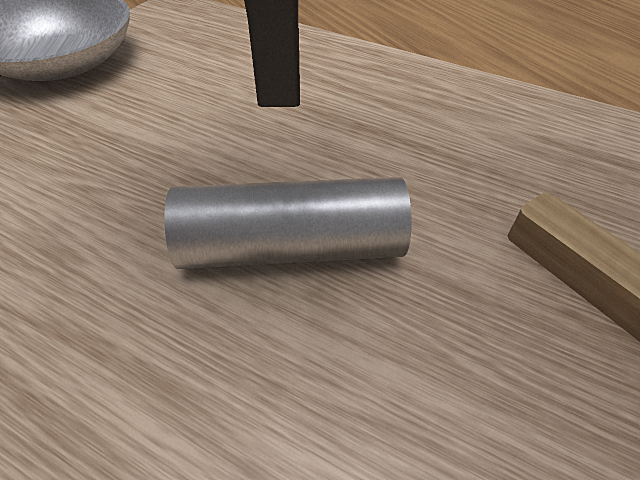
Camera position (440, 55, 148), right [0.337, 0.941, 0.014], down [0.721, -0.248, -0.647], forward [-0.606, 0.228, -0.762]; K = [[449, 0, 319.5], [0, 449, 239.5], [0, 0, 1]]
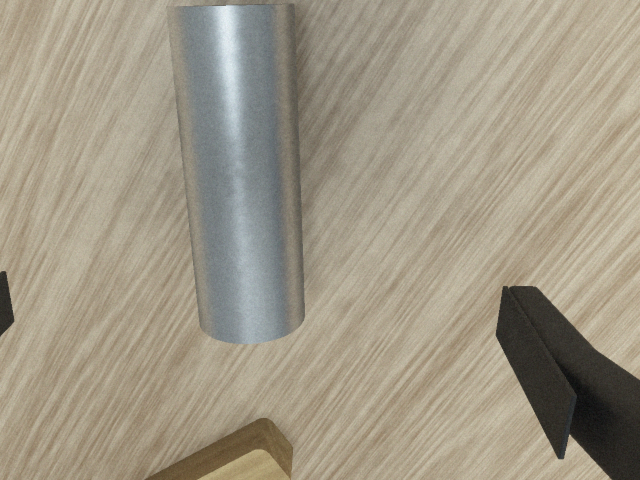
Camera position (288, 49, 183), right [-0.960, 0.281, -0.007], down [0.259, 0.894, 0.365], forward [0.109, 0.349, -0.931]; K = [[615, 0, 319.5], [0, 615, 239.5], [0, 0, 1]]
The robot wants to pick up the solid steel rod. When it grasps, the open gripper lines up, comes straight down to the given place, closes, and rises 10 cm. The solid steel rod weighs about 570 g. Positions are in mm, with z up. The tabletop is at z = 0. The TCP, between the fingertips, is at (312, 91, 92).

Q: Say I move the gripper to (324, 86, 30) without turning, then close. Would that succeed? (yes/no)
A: no

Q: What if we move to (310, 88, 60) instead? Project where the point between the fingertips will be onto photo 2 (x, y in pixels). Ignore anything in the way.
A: (275, 219)

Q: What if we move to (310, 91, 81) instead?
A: (271, 272)

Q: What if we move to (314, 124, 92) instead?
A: (298, 459)

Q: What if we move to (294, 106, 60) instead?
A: (369, 276)

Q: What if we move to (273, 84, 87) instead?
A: (470, 195)

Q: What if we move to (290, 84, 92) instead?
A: (371, 234)

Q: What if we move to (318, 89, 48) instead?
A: (246, 214)
